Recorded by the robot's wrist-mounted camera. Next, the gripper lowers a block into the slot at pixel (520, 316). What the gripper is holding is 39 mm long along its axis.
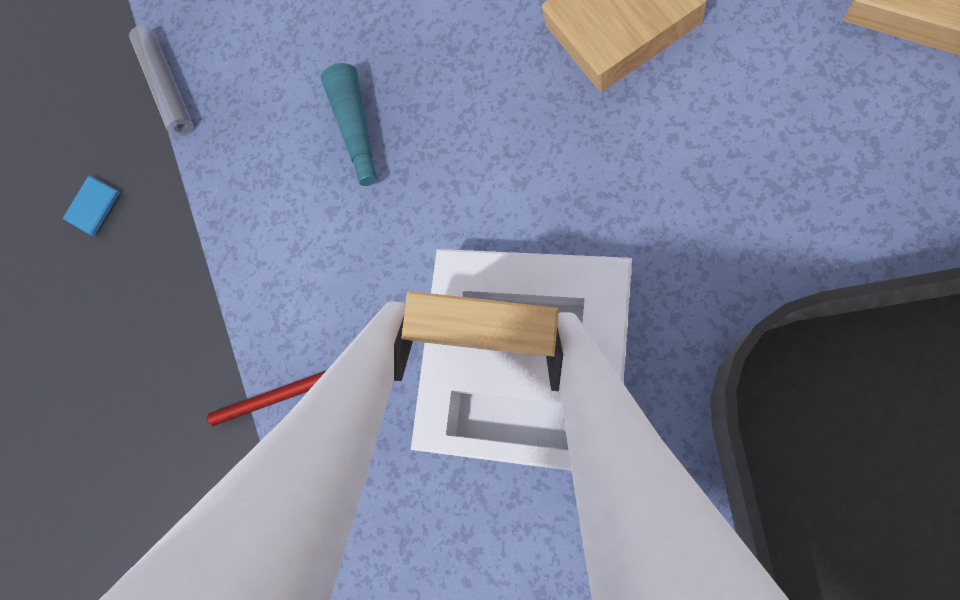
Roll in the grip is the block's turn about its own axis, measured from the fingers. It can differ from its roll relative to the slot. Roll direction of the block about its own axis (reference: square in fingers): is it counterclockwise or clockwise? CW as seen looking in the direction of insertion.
clockwise

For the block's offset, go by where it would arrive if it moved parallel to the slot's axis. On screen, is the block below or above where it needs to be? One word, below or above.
below

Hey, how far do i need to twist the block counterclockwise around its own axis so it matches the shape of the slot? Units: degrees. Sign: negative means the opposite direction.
1

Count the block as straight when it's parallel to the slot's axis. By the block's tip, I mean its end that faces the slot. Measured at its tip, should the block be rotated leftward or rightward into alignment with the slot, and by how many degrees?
Rightward, 13°

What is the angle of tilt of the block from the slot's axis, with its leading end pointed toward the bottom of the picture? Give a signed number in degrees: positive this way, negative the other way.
-8

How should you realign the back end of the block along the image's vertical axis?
Tilt it up
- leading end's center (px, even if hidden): [479, 329]
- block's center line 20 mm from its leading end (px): [480, 326]
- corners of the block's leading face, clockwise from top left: [425, 307], [538, 319], [535, 353], [421, 339]
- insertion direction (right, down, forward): [0.23, 0.21, 0.95]
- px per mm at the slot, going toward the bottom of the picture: 3.5
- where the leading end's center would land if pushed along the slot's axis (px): [484, 333]
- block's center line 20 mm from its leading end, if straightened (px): [461, 316]
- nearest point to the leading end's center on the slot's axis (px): [517, 312]
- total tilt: 15°
